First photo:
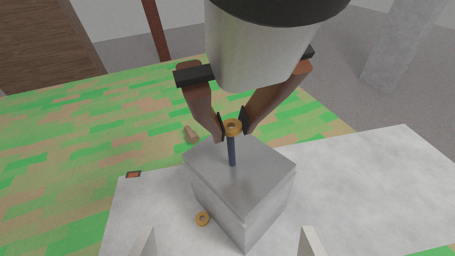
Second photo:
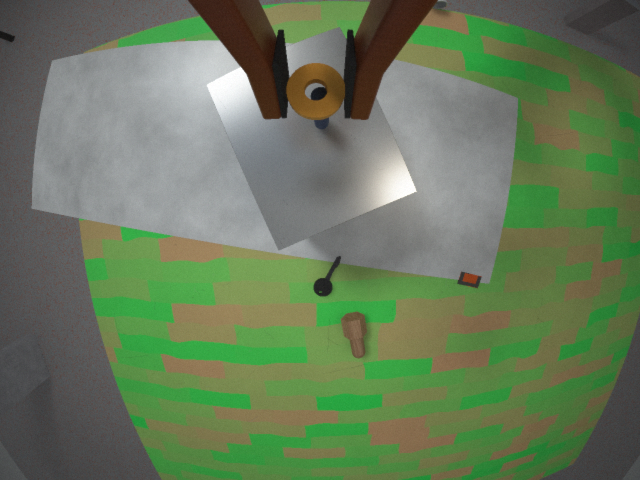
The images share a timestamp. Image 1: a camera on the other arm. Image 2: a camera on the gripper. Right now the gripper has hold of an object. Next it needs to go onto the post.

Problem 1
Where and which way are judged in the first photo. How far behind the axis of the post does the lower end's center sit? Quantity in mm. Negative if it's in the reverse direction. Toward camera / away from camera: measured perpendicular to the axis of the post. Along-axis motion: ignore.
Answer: 0.6

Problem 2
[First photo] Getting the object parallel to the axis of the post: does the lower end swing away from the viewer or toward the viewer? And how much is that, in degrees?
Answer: 2° away
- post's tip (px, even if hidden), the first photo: (229, 132)
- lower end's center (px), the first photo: (231, 129)
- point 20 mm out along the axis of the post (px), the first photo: (228, 118)
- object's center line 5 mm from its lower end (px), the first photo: (231, 126)
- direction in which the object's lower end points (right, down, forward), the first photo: [0.10, 0.74, 0.66]
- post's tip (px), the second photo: (320, 95)
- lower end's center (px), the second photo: (315, 93)
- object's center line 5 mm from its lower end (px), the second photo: (315, 90)
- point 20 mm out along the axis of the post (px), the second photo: (320, 81)
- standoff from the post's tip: 3.4 mm
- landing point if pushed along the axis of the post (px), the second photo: (316, 95)
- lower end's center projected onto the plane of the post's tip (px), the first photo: (231, 131)
